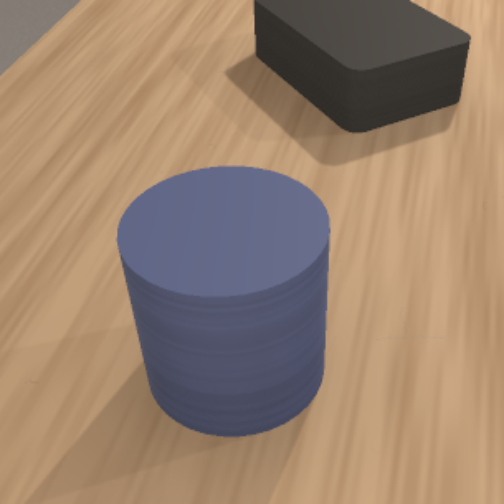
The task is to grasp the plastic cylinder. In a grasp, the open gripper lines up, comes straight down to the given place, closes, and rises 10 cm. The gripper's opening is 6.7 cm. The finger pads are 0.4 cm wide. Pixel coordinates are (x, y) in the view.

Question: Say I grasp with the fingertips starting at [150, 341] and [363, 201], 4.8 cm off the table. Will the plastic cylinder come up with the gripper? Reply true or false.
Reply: false
